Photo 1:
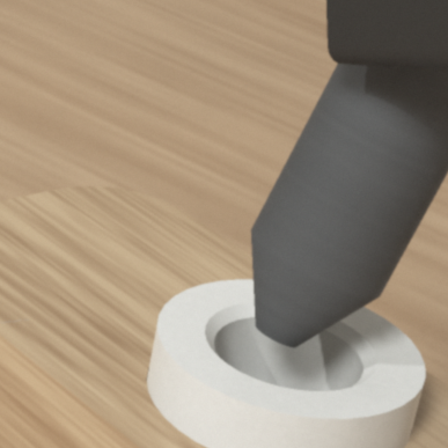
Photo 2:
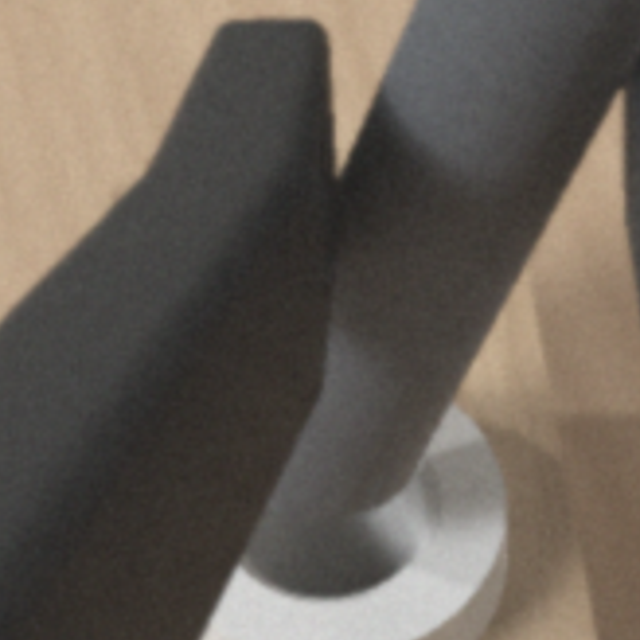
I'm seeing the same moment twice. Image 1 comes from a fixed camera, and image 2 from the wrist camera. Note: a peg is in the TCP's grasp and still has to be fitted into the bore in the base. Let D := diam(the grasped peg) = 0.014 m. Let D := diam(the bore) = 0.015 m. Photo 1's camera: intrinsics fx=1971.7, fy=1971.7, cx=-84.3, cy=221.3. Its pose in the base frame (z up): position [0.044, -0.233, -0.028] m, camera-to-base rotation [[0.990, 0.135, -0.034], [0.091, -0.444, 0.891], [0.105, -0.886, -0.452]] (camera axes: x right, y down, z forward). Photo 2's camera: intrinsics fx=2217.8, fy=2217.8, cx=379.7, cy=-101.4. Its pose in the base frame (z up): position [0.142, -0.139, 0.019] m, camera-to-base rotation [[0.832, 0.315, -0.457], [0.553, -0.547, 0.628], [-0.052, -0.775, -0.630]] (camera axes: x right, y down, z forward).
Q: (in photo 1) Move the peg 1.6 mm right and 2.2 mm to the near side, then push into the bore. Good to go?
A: No. That move goes the wrong way. Tilt the peg's top 15.0° left and 14.3° to the near side, pivoting on its lower end. Shift the peg 1.6 mm right and 2.2 mm to the far side. Then push it straight in.
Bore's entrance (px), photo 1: (290, 345)
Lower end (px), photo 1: (276, 335)
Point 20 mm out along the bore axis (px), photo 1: (330, 165)
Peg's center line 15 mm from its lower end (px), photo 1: (347, 202)
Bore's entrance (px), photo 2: (331, 505)
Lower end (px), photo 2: (296, 497)
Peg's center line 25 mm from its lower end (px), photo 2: (396, 292)
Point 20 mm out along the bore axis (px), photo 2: (313, 337)
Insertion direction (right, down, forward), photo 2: [0.05, 0.78, 0.63]
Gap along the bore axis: 1.9 mm
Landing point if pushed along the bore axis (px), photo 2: (297, 511)
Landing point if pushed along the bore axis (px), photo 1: (272, 351)
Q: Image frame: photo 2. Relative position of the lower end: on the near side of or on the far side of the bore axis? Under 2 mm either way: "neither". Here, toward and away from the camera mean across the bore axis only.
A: neither
